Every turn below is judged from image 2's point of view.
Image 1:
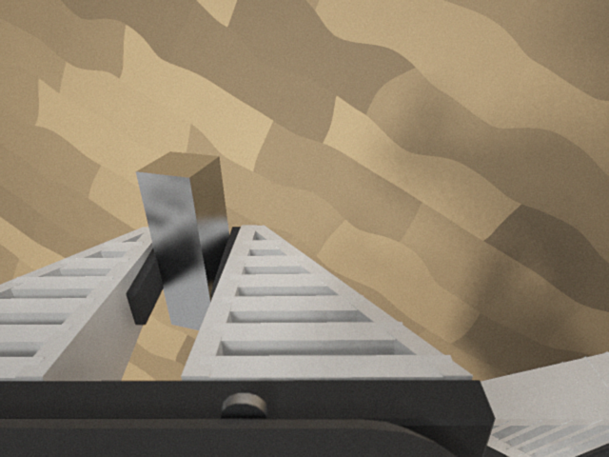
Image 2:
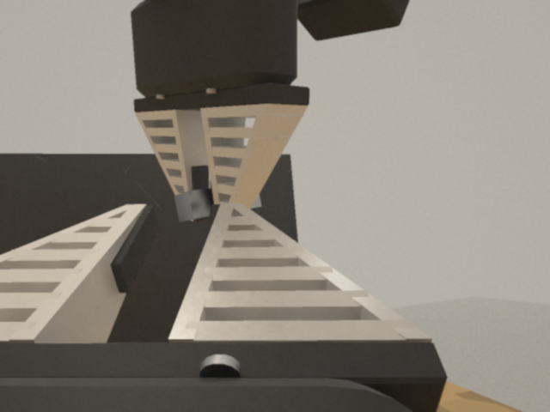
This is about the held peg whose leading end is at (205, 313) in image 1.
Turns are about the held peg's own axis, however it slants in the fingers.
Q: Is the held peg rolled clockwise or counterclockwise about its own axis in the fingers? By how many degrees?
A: Counterclockwise, 17°

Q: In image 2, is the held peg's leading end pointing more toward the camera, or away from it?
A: Toward

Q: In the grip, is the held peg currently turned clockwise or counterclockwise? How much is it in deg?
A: Counterclockwise, 17°
